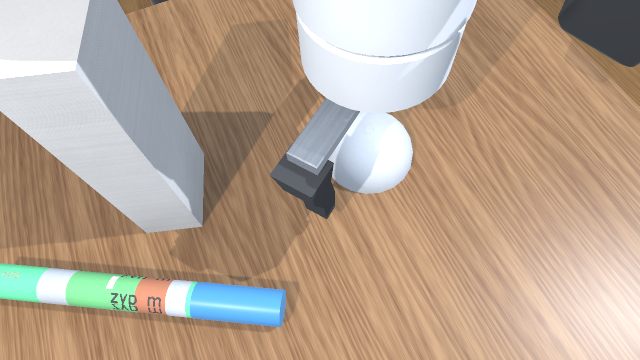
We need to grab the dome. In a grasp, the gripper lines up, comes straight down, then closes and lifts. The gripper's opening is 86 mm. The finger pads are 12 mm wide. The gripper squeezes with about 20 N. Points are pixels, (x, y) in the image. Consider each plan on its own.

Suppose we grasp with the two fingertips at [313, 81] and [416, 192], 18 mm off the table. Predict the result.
It slips out of the fingers as they lift.

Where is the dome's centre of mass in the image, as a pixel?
[368, 144]

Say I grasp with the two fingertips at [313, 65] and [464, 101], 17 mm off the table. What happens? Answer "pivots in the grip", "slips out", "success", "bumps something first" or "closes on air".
closes on air
